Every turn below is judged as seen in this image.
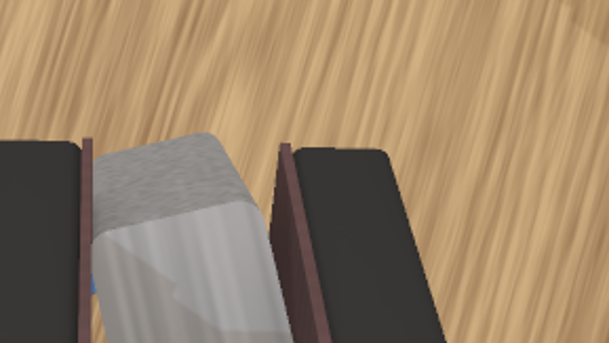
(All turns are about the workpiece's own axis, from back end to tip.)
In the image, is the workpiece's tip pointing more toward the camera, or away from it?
away
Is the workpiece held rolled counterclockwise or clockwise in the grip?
counterclockwise
